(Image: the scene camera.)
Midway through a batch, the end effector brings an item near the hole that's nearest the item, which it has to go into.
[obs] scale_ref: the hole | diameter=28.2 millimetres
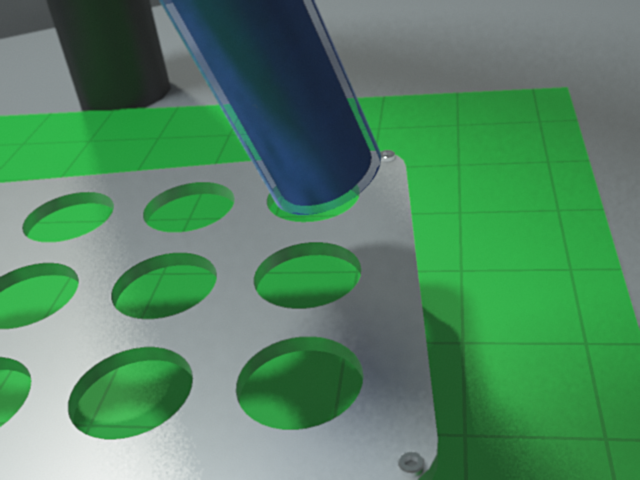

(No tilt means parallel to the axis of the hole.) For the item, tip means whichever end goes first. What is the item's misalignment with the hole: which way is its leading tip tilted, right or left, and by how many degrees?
Right, 16.1 degrees
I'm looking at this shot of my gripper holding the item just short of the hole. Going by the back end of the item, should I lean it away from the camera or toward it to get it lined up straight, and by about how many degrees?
Away from the camera, 5.3°
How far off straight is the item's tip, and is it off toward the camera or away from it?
5.3°, away from the camera
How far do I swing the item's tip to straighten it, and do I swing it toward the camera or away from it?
5.3°, toward the camera
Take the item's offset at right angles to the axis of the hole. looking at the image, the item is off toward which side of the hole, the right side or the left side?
the right side
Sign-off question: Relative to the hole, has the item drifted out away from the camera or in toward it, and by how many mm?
In toward the camera, 1 mm
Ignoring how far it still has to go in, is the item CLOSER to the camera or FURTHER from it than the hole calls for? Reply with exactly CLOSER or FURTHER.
CLOSER
